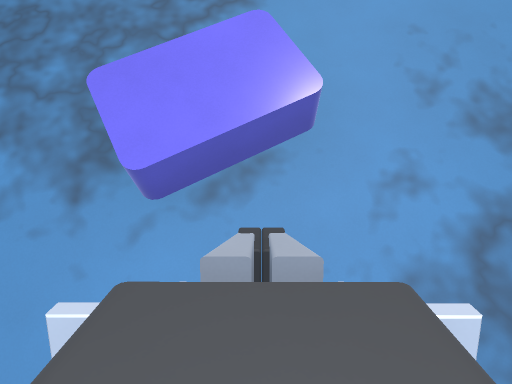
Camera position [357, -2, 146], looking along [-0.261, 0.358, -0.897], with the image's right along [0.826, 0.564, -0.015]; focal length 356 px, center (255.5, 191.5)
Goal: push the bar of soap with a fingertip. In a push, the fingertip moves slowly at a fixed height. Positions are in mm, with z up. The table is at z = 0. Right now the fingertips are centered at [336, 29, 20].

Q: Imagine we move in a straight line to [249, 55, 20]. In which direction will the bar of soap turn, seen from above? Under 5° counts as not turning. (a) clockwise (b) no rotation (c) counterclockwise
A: a

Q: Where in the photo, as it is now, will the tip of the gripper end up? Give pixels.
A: [133, 102]
